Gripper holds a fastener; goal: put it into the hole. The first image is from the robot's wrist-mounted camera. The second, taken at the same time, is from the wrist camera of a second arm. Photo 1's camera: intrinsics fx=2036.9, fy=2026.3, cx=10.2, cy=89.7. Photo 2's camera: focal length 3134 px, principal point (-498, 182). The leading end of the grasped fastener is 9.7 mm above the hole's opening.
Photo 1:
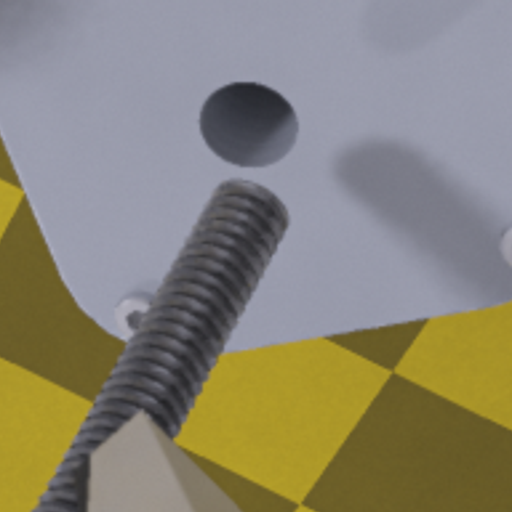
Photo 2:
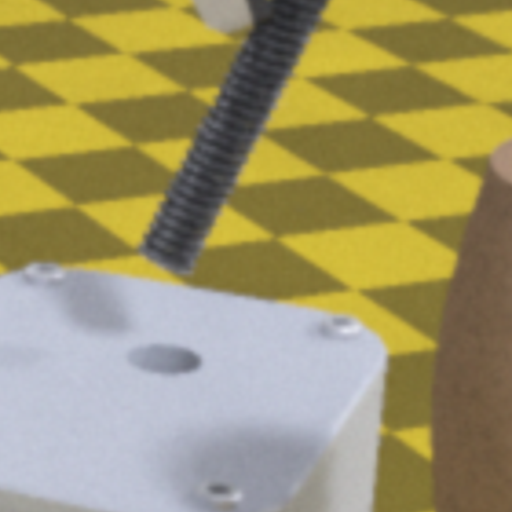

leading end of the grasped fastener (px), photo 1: (252, 206)
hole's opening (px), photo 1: (248, 125)
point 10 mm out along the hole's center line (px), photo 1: (229, 194)
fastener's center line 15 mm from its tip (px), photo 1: (165, 365)
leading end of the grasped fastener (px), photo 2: (163, 260)
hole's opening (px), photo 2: (163, 359)
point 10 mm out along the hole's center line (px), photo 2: (170, 264)
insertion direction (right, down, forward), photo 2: [0.01, 0.94, 0.35]
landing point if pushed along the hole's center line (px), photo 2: (156, 351)
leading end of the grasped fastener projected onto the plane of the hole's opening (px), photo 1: (269, 138)
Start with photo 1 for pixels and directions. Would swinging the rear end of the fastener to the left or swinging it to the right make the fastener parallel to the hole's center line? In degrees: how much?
right, 11°
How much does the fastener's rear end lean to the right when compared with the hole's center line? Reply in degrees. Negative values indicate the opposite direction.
-11
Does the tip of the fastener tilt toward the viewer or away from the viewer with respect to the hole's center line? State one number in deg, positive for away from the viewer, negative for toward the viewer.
-20
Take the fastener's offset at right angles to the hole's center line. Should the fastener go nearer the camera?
Yes
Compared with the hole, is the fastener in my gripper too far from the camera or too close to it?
It's too far from the camera.
